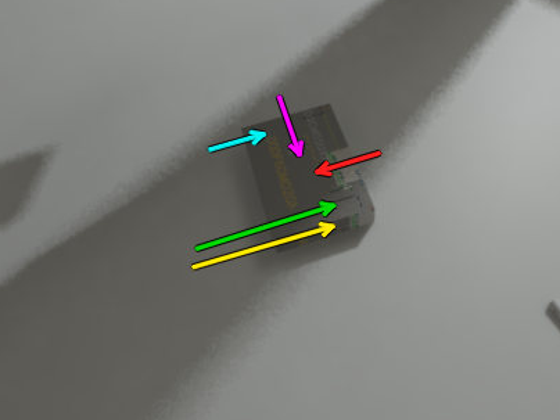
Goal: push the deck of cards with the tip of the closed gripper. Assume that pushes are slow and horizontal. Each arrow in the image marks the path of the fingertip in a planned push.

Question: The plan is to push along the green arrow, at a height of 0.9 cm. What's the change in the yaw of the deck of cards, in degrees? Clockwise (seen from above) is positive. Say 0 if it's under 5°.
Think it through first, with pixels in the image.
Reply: The push goes from (197, 248) to (333, 205).
In the image, it goes mostly right.
The center of mass is at (305, 173).
The push's line passes below the center of mass.
Pushing right, below the center of mass, turns it counterclockwise.
Answer: -42
